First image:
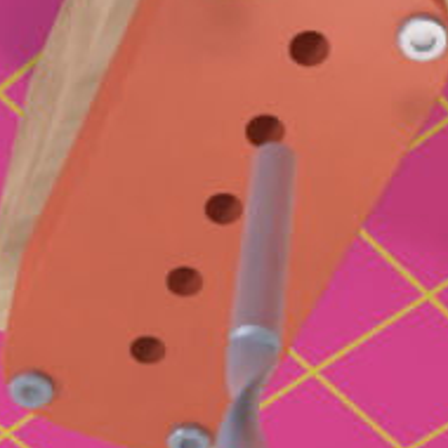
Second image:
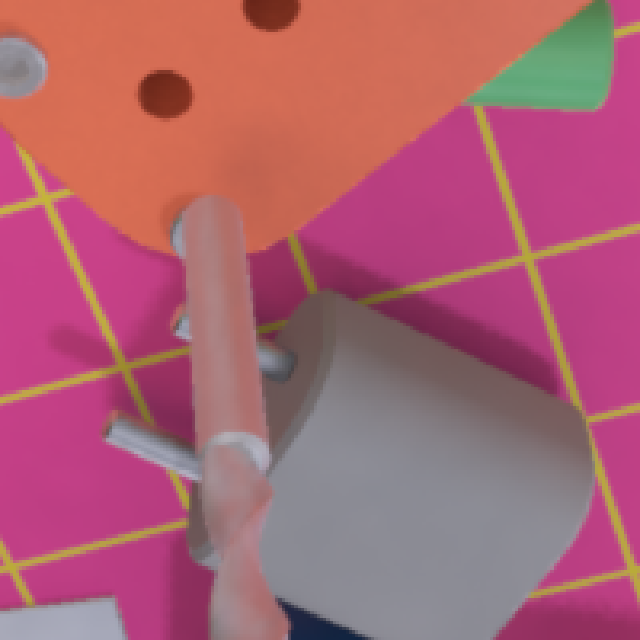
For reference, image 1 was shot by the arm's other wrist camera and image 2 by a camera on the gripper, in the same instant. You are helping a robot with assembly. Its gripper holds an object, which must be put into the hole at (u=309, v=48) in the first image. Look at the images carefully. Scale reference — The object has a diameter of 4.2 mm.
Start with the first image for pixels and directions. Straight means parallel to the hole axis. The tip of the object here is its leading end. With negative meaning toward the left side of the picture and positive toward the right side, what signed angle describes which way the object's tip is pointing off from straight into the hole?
+5°
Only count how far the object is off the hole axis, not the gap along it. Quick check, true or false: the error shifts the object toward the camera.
False
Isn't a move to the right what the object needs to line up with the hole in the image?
Yes
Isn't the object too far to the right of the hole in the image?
No
